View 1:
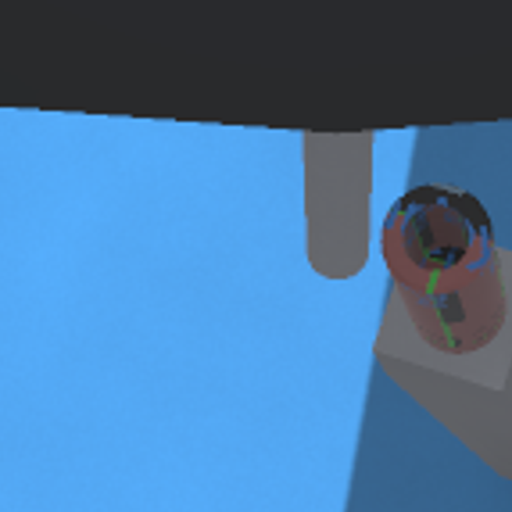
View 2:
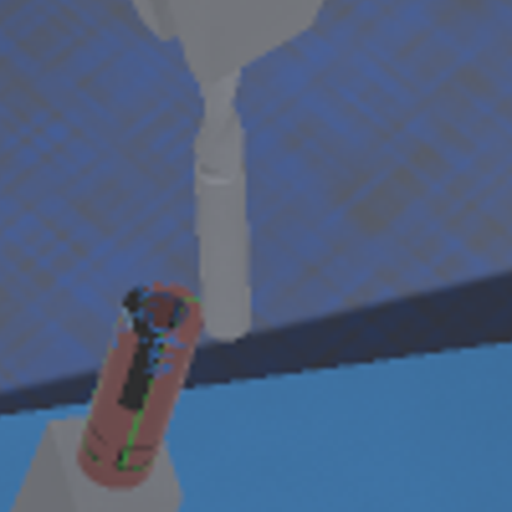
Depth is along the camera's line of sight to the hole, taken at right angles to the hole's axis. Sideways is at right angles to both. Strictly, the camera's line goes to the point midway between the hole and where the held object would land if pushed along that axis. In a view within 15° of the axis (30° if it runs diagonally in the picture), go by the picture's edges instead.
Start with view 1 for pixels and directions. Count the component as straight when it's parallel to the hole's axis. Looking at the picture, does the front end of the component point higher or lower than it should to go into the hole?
lower
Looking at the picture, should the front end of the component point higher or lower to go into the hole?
higher
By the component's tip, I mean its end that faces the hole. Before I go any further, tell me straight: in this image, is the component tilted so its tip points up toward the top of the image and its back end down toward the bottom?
No
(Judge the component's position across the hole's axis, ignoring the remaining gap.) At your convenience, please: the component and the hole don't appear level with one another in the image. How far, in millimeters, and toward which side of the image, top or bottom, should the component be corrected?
Toward the top, 2.0 mm
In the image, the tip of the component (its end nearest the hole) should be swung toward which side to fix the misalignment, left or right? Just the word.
right
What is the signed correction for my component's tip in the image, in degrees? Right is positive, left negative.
6.8°
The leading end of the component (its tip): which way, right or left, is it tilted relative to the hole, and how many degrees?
Left, 6.8°
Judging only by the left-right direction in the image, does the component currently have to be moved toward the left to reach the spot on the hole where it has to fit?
No
